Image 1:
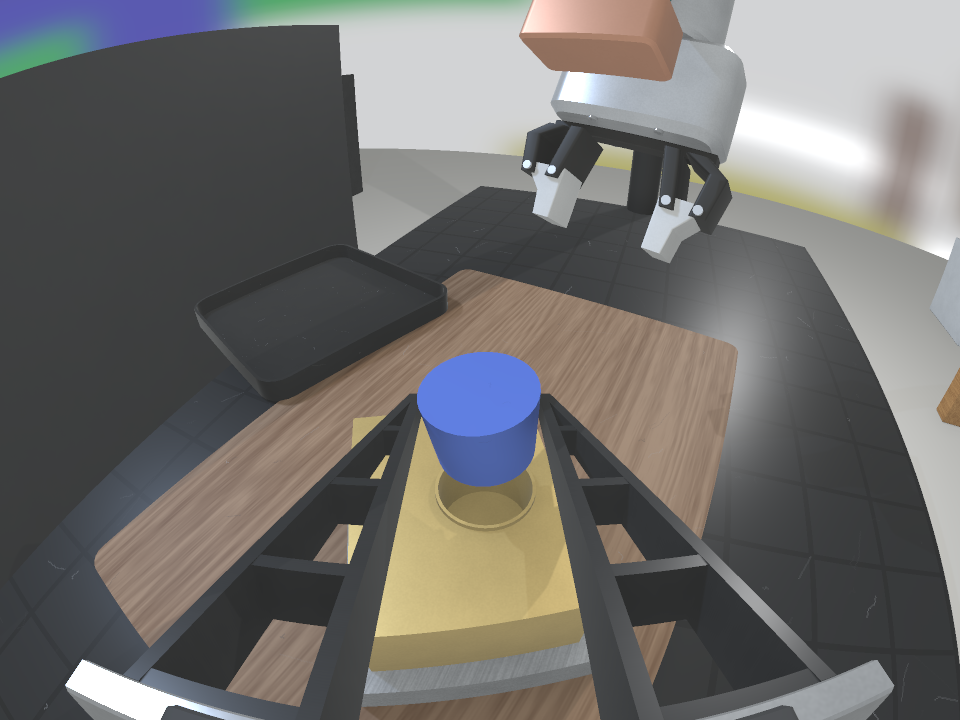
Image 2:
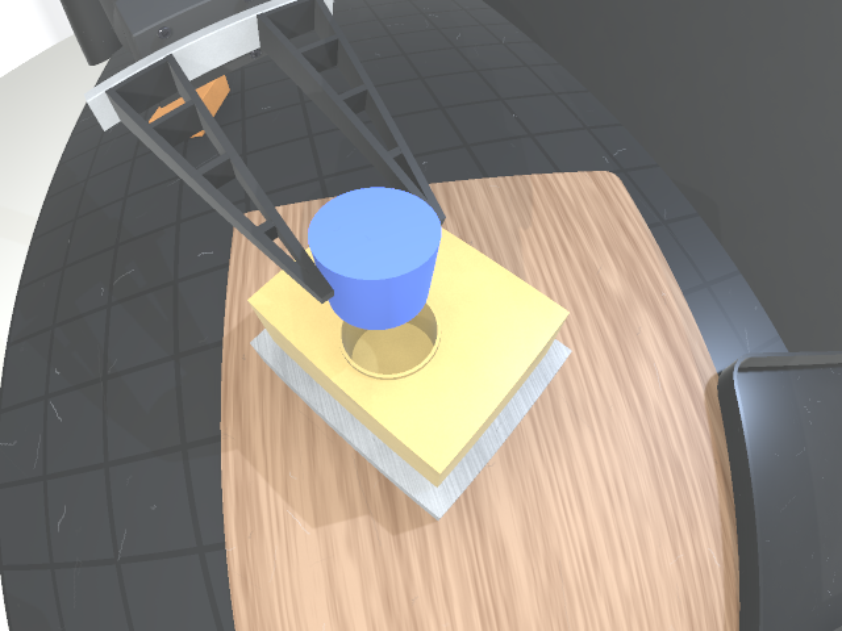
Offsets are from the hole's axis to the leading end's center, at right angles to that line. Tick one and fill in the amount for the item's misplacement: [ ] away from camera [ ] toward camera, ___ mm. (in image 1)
Toward camera, 3 mm
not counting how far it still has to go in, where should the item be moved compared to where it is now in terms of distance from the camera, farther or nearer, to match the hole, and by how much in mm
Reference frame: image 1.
farther, 3 mm
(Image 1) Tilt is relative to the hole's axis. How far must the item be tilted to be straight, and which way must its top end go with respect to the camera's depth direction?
2.5 degrees, top end away from the camera
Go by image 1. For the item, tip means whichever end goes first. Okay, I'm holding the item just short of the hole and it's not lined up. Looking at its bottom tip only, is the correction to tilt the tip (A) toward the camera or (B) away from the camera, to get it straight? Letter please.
A
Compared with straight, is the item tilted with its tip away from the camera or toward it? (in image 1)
It's tilted with its tip away from the camera.
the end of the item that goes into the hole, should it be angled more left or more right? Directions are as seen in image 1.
left
